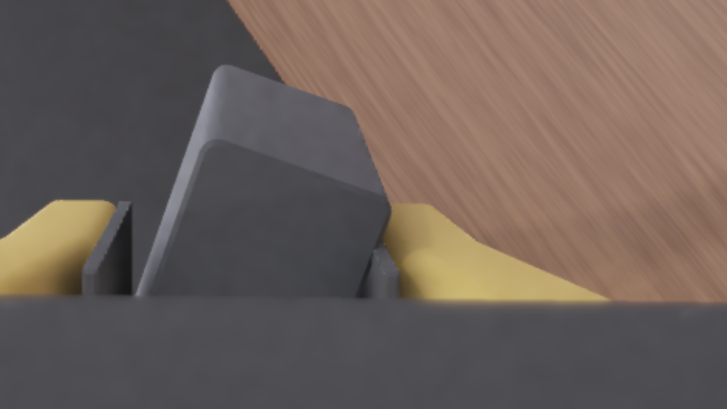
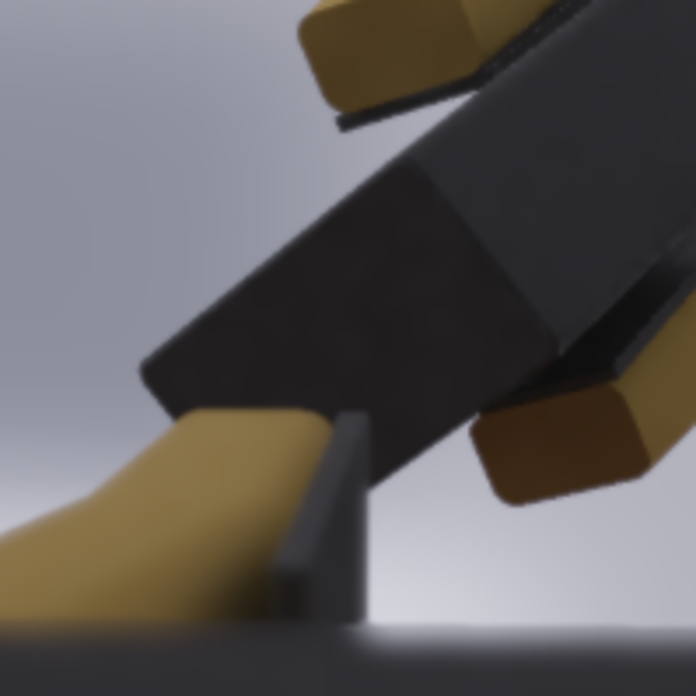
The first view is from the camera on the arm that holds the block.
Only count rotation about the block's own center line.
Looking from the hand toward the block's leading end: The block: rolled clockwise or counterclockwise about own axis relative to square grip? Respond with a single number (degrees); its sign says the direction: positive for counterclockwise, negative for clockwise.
-19
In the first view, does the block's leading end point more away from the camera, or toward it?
away
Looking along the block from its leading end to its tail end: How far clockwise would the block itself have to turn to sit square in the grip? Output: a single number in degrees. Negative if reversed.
19
